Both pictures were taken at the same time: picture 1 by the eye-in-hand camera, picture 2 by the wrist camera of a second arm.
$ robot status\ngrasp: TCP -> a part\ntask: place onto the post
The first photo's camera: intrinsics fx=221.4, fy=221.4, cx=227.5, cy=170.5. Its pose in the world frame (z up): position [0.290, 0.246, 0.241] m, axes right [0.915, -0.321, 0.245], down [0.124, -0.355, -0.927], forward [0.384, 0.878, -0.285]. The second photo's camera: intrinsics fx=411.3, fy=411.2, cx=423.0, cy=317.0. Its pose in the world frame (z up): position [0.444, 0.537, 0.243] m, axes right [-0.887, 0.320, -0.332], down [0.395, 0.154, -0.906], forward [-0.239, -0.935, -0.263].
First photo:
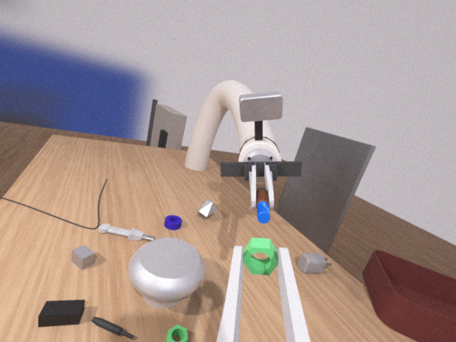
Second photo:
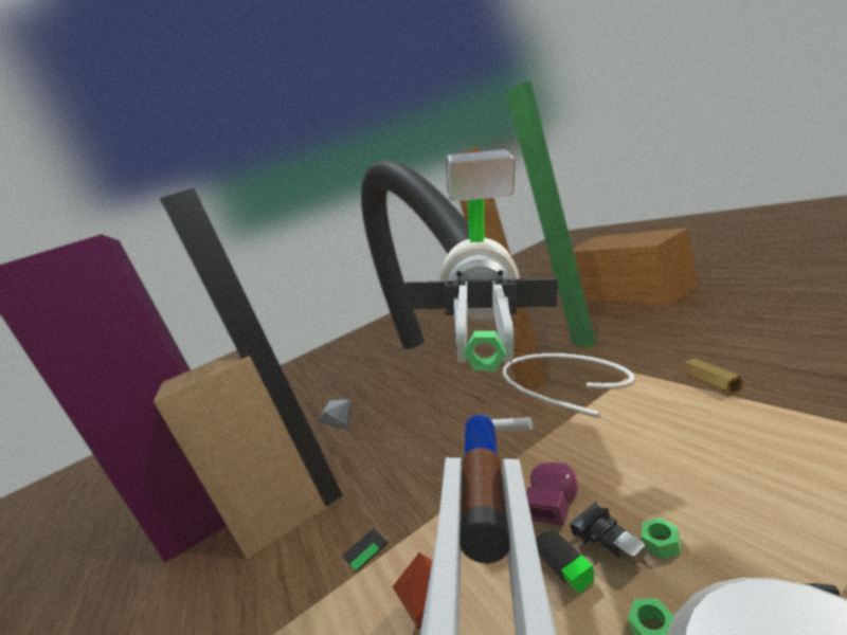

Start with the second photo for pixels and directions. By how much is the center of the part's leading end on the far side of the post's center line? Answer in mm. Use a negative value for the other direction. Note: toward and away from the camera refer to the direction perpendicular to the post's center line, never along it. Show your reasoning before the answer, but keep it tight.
The second photo: leading end at (484, 354), post at (479, 427)
The first photo: leading end at (260, 250), post at (263, 218)
Let g be the gap along the axis, d the offset away from the second photo's camera, and s the offset to the right in the second photo
s ≈ 4.4 mm
In the second photo it looks 37.2 mm out along the axis: 0.52 g - 0.85 d + 0.02 s = 37.2
In the first photo it looks 20.5 mm out along the axis: 0.48 g + 0.87 d - 0.11 s = 20.5
Solving: g = 58.3 mm, d = -8.0 mm
=> -8.0
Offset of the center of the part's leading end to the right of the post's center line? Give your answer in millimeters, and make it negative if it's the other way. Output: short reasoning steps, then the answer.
Leading end at (484, 354), post at (479, 427)
Gap along the axis ≈ 58.0 mm
Pushed straight on, it lands at (489, 408)
Its miss has a component of 11.2 px right
Scale that way ≈ 2.53 px/mm
Offset = 11.2 / 2.53 = 4.4 mm
=> 4.4
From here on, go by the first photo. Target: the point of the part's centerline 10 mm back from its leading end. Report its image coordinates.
(260, 261)
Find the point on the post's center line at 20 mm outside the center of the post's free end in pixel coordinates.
(264, 230)
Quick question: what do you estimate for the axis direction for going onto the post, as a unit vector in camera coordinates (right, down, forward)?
[0.12, -0.29, 0.95]
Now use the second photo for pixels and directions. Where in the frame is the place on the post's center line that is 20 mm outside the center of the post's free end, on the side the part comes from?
(478, 403)
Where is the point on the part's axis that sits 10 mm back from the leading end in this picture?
(485, 347)
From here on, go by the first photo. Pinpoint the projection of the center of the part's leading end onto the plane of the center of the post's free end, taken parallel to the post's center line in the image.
(259, 209)
